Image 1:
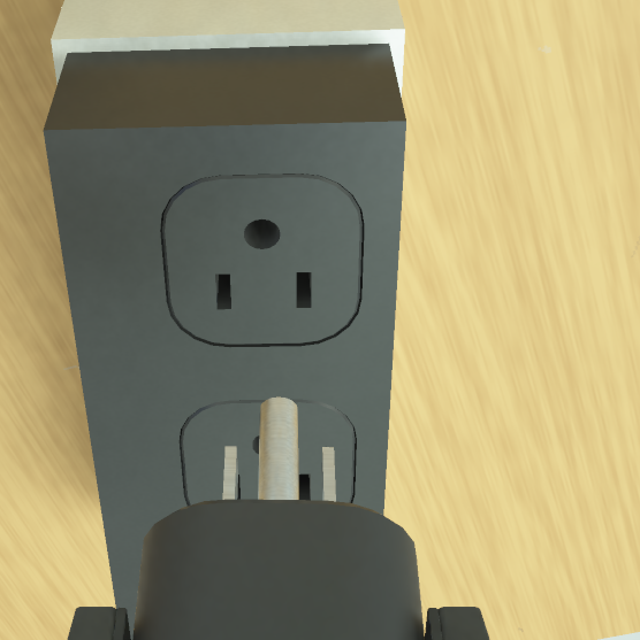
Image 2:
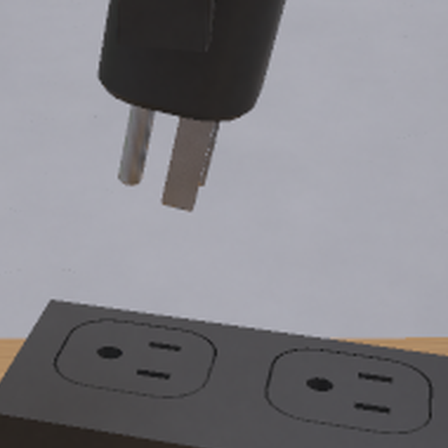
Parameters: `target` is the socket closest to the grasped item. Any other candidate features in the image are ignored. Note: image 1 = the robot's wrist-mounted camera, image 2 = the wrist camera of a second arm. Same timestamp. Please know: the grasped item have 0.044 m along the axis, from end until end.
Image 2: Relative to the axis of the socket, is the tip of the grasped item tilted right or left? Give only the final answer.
Left
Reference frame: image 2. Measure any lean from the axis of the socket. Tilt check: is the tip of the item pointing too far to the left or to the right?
left
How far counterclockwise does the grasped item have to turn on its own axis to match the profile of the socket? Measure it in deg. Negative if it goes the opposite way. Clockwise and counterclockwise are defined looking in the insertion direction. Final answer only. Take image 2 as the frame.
0
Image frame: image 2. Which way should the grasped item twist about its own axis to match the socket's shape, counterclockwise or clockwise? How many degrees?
0°
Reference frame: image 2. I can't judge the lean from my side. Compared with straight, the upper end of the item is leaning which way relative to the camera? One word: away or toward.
toward
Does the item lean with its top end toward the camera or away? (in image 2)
toward
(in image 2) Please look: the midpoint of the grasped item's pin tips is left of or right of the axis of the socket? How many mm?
Right, 1 mm
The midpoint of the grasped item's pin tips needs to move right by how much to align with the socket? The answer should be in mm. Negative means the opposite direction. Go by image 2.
-1
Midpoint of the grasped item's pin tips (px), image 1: [279, 435]
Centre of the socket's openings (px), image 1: [262, 265]
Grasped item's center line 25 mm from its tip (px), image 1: [278, 611]
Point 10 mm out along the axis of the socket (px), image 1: [263, 305]
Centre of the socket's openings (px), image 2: [135, 356]
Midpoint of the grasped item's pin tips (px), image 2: [157, 188]
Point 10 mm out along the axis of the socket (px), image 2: [139, 314]
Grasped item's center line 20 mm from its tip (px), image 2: [181, 81]
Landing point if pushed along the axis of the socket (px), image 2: [142, 353]
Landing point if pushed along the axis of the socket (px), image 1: [275, 270]
